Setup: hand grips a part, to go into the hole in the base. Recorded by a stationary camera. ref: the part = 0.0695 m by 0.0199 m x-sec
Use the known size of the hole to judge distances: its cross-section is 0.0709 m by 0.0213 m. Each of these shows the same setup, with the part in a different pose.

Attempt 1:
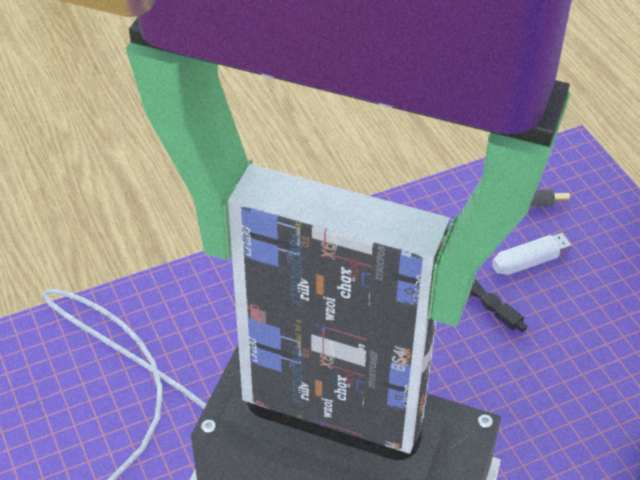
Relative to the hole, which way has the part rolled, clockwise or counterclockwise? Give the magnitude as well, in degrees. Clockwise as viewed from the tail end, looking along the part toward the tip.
0.0°
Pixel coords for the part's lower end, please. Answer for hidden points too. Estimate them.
(334, 408)
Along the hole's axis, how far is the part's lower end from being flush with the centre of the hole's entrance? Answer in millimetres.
6 mm

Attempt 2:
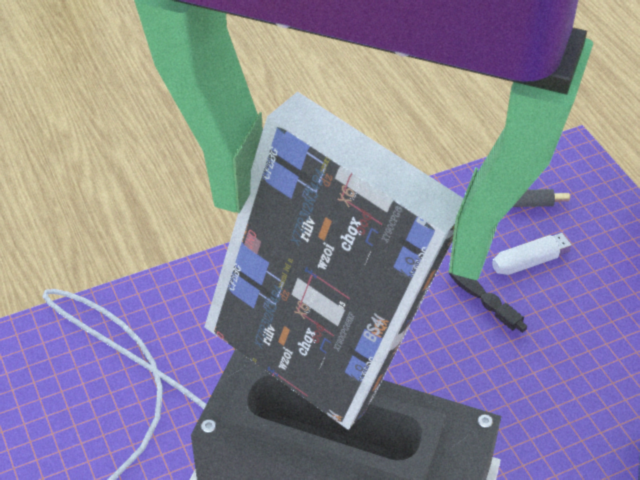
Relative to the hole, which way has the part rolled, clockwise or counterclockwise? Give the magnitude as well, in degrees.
clockwise, 12.9°
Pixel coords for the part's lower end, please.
(289, 364)
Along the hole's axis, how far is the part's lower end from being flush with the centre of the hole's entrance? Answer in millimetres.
19 mm

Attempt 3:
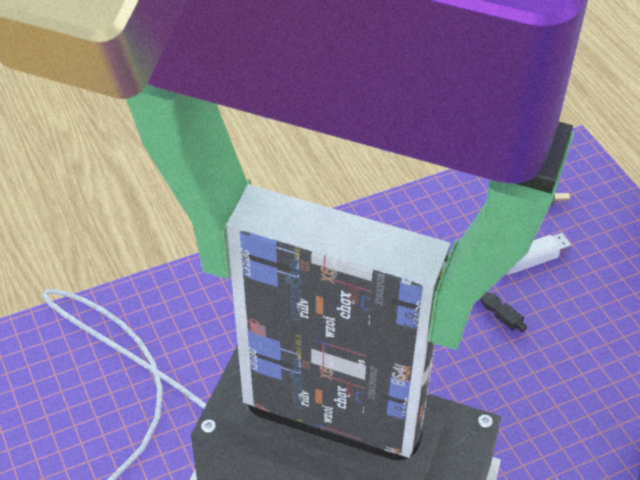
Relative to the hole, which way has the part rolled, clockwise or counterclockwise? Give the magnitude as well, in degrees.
0.0°
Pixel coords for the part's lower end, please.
(334, 411)
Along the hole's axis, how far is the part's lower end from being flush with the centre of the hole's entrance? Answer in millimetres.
3 mm

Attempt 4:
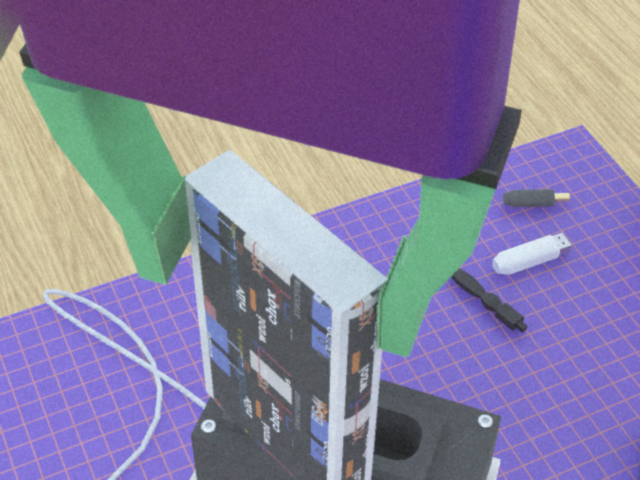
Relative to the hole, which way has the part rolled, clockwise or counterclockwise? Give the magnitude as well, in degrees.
clockwise, 27.2°
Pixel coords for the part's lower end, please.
(286, 438)
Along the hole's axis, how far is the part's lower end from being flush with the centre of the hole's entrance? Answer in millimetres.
29 mm

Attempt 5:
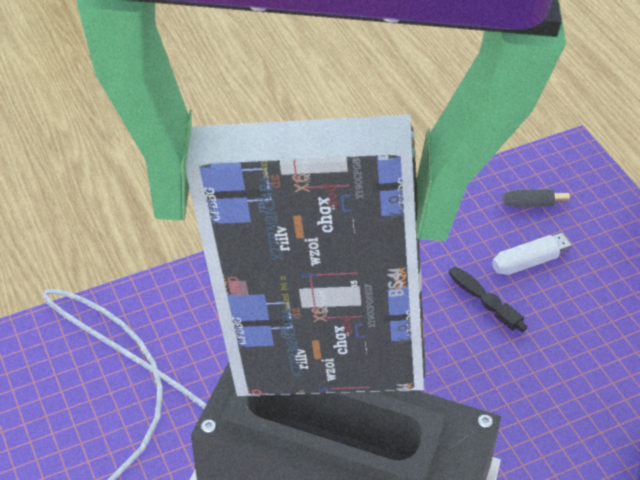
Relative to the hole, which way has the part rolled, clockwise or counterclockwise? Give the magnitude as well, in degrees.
counterclockwise, 18.7°
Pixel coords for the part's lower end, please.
(331, 373)
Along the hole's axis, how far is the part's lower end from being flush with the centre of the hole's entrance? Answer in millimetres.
32 mm

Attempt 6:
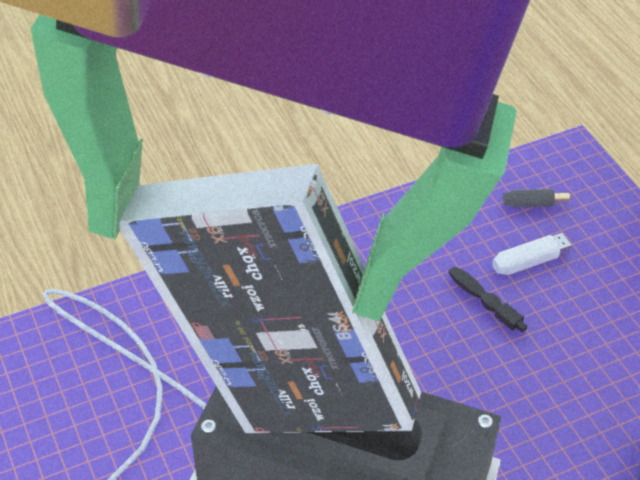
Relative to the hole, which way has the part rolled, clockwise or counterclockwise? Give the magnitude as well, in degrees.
counterclockwise, 6.4°
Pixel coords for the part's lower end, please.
(332, 412)
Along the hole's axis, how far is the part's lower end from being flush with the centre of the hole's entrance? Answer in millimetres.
13 mm

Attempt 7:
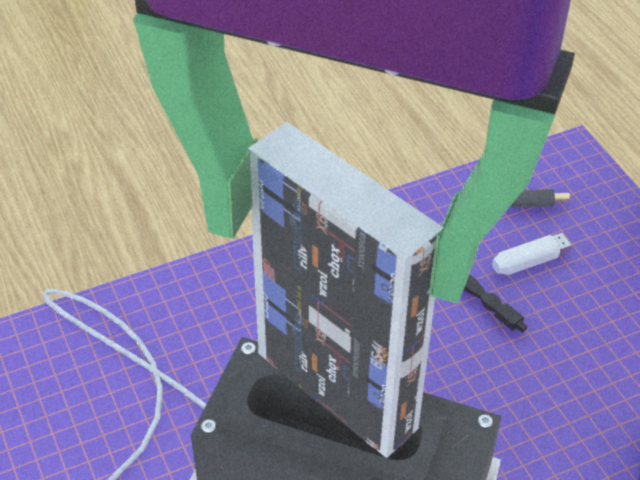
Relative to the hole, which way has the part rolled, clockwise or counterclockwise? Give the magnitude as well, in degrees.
clockwise, 23.8°
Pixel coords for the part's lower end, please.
(337, 390)
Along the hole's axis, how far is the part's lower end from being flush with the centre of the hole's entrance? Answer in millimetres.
11 mm

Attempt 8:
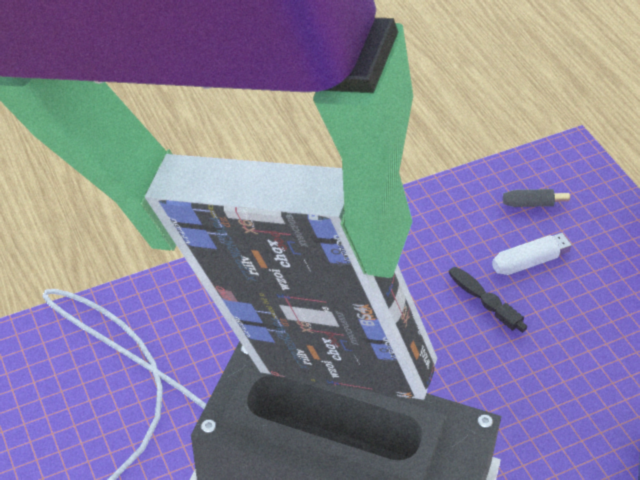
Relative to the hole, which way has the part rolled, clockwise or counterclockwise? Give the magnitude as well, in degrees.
0.0°
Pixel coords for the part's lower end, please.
(348, 365)
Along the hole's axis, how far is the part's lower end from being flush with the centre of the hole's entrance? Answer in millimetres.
21 mm
